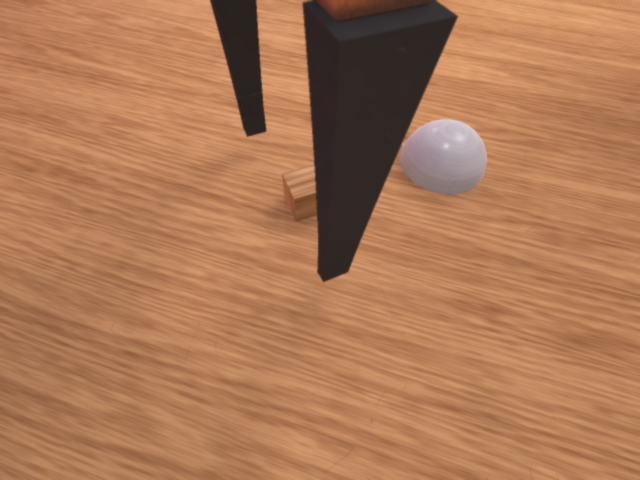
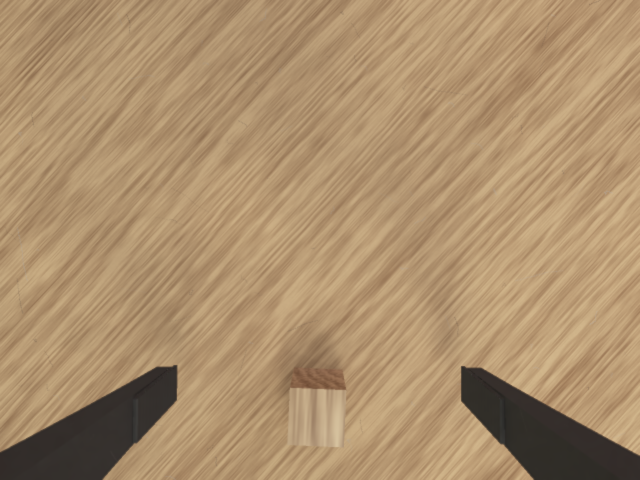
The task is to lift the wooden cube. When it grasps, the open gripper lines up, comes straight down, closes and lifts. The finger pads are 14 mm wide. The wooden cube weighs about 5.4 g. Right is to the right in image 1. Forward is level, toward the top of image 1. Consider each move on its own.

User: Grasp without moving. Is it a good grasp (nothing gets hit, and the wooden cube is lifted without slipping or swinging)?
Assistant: Yes.

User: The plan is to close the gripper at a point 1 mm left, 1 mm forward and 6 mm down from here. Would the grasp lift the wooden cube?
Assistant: Yes.

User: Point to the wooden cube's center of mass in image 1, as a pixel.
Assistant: [305, 193]

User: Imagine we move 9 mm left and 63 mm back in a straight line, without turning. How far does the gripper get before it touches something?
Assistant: All the way

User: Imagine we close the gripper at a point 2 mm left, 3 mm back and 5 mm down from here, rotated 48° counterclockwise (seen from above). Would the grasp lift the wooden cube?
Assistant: No

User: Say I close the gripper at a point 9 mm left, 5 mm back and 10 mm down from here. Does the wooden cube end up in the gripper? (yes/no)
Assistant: no
